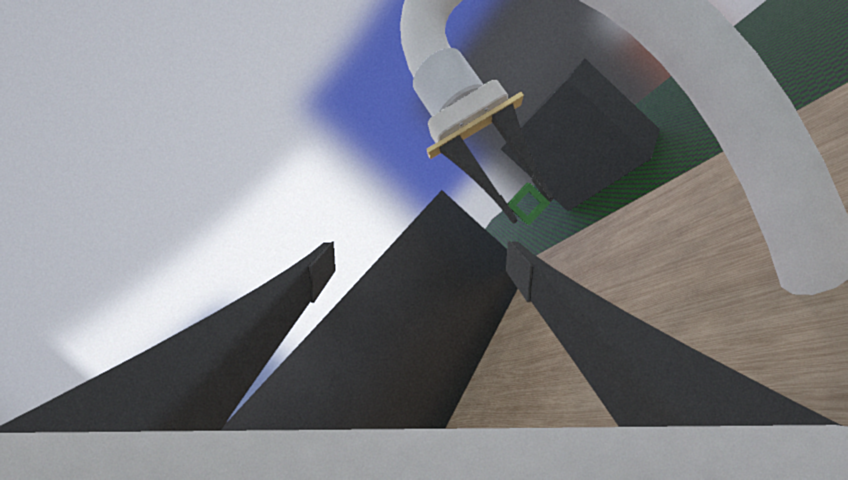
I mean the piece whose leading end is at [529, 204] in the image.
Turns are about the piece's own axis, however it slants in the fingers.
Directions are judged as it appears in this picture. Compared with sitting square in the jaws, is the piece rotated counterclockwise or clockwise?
Counterclockwise

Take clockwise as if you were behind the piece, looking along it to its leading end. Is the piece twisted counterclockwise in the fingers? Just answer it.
No

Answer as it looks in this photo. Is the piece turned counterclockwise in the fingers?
Yes

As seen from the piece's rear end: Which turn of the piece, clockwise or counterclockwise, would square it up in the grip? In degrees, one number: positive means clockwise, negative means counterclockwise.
-18
